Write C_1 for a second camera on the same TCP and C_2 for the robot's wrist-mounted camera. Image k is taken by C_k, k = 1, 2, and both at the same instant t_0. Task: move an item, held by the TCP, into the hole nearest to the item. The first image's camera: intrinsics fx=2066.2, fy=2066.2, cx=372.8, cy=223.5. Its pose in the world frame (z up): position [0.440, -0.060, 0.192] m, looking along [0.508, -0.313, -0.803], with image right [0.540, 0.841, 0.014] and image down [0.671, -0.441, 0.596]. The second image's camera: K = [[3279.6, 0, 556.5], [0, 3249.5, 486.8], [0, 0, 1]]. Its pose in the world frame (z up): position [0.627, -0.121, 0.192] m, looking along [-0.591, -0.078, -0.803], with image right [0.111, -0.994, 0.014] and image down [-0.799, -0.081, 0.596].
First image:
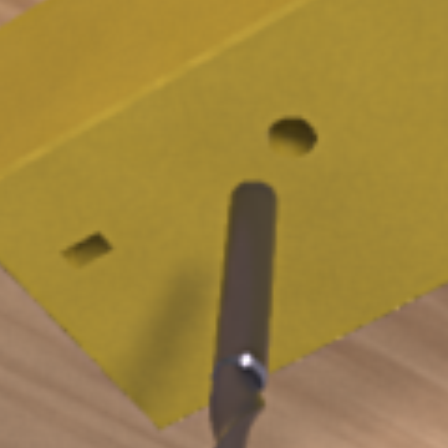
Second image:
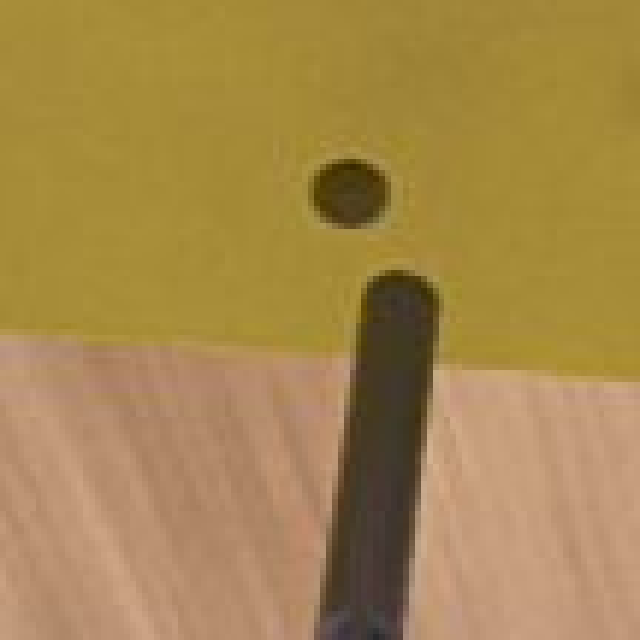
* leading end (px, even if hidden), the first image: (254, 199)
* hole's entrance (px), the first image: (291, 137)
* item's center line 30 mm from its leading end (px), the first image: (238, 395)
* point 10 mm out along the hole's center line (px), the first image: (289, 200)
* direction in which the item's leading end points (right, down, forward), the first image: [-0.01, -0.52, 0.85]
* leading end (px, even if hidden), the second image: (401, 297)
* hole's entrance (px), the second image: (350, 194)
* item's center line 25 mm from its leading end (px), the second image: (363, 604)
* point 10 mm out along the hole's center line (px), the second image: (343, 289)
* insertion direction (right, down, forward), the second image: [-0.01, -0.60, 0.80]
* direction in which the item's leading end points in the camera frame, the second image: [0.04, -0.65, 0.75]
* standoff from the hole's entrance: 8.7 mm
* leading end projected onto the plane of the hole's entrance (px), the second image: (404, 215)
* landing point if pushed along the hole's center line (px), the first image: (256, 144)
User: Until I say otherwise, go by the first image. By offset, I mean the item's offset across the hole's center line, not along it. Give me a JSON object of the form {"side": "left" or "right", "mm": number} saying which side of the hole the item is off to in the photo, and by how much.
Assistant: {"side": "left", "mm": 3.2}
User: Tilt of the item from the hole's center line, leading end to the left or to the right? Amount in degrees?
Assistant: right, 1°
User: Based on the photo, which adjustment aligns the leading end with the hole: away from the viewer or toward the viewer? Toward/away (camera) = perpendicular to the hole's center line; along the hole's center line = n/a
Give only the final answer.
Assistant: toward
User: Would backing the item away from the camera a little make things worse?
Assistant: Yes
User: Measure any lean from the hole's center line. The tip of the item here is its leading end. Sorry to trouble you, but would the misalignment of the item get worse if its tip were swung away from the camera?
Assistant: Yes
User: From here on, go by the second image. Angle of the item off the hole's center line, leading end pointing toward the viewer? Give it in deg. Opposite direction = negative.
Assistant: 5
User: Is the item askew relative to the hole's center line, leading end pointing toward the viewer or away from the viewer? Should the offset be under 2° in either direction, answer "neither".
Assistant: toward
